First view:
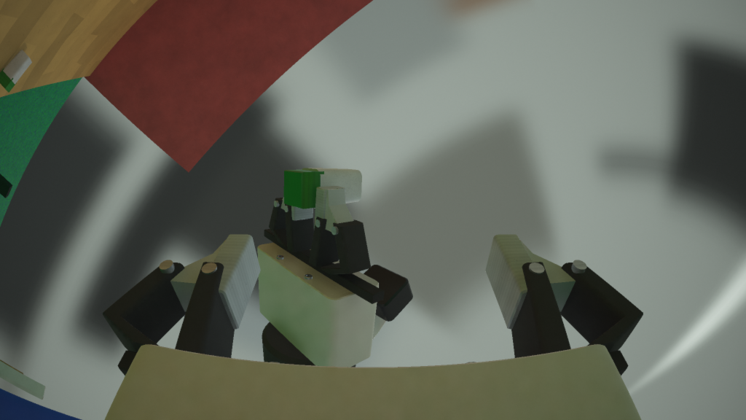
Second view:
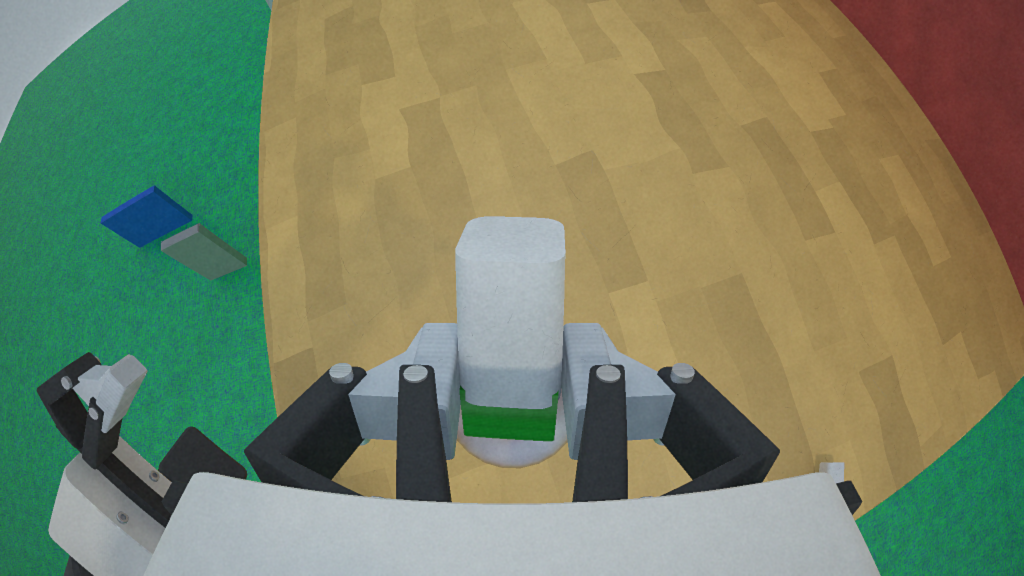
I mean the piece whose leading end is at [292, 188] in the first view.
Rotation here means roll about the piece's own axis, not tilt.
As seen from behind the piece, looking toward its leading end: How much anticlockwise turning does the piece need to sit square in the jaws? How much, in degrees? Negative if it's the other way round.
4.7
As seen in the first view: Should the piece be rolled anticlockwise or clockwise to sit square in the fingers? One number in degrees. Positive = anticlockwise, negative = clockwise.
-4.7
